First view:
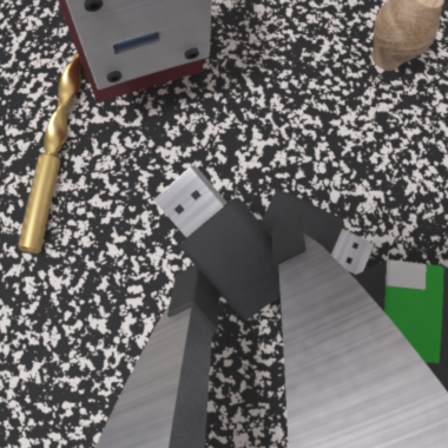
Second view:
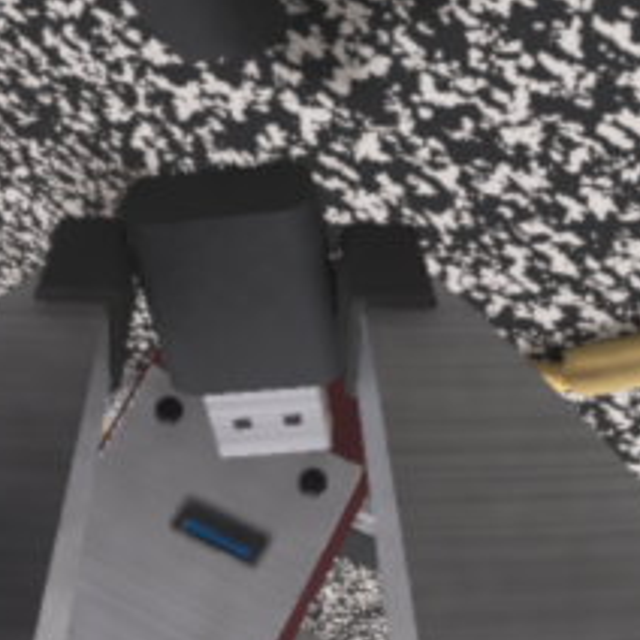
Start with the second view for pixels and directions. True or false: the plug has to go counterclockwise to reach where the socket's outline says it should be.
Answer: False.
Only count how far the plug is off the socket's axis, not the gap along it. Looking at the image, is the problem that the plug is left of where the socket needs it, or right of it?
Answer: It's right of it.
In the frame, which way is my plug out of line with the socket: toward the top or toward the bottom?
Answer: top
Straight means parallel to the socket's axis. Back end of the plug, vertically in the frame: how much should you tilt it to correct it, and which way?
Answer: 21.2°, down
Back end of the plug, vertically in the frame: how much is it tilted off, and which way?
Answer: 21.2°, up
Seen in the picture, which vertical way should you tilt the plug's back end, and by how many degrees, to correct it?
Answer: Down, 21.2°
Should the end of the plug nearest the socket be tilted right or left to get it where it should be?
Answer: left
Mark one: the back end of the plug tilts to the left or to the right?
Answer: left
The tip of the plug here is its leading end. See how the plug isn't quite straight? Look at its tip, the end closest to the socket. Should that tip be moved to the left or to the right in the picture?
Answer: Left
